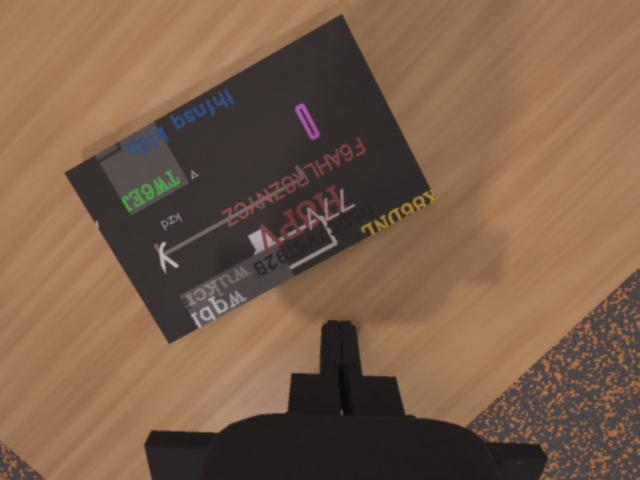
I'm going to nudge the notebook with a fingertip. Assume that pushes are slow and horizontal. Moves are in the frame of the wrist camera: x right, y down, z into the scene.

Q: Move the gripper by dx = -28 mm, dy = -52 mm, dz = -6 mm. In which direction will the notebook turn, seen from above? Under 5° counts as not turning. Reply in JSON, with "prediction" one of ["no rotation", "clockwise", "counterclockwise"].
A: {"prediction": "no rotation"}

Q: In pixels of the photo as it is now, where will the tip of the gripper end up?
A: (276, 231)
